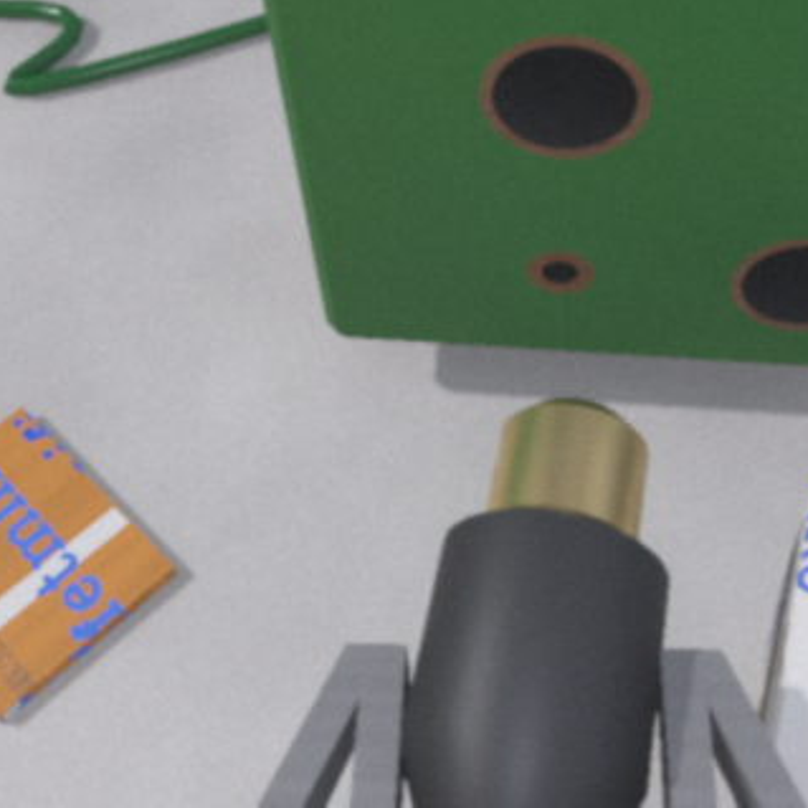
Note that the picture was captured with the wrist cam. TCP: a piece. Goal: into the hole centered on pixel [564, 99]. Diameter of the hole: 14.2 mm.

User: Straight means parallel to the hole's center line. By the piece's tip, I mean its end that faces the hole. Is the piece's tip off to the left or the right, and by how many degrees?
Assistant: The right, 5°
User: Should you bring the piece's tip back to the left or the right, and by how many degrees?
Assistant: The left, 5°
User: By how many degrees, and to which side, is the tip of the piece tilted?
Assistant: 5° to the right
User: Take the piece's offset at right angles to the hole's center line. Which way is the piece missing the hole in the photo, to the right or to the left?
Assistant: It's missing it to the right.
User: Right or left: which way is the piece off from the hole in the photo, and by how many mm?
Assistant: Right, 3 mm
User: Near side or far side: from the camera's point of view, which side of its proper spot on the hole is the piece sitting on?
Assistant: Far side
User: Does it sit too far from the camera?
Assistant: Yes.
